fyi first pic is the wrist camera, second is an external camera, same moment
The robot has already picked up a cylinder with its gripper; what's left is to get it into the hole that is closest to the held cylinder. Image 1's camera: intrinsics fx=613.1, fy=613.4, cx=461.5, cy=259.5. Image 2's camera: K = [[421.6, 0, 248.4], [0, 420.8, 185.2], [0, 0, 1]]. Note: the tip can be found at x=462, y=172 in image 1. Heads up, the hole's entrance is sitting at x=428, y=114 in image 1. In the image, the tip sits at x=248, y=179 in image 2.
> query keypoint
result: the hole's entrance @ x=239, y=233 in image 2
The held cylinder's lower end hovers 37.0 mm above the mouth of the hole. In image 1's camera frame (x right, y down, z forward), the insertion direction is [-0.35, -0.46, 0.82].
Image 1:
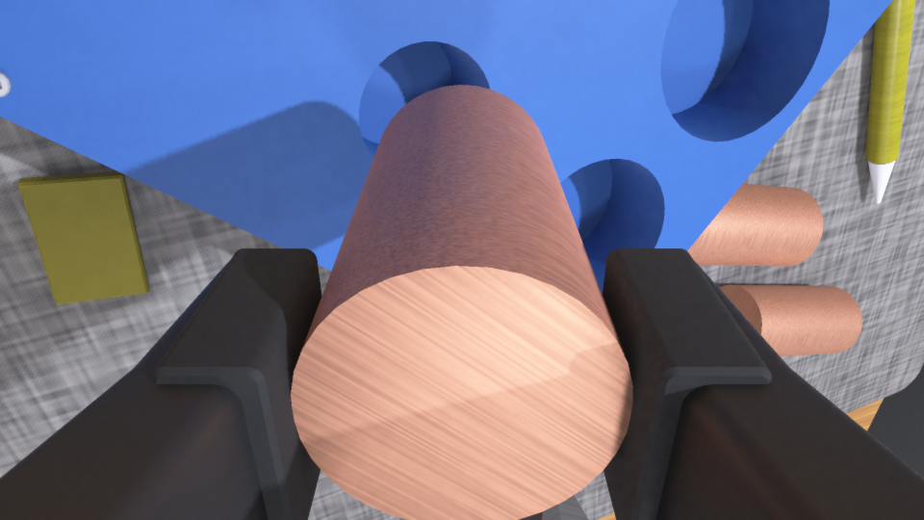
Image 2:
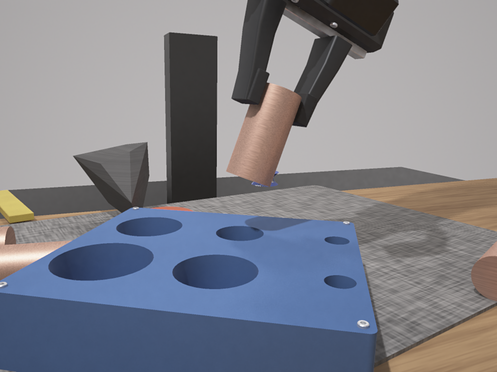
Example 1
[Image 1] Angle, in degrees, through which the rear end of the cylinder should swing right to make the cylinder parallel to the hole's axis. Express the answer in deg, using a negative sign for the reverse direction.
21
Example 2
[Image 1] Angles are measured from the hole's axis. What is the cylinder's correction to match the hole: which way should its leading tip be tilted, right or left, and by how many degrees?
Left, 21 degrees
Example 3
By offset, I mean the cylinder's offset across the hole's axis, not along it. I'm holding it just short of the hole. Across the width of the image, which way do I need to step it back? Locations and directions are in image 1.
To the right.
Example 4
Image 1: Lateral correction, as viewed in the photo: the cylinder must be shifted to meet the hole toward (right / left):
Right
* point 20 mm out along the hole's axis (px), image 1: x=458, y=140
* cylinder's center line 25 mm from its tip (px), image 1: x=462, y=234
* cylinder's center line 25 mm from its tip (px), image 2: x=260, y=143
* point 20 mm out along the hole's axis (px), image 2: x=240, y=204
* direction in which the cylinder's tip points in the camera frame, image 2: [-0.34, 0.94, 0.03]
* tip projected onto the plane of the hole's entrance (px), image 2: x=246, y=231
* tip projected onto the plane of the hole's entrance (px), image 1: x=405, y=117
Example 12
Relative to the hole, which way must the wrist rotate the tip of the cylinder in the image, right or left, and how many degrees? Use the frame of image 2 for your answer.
Right, 18 degrees
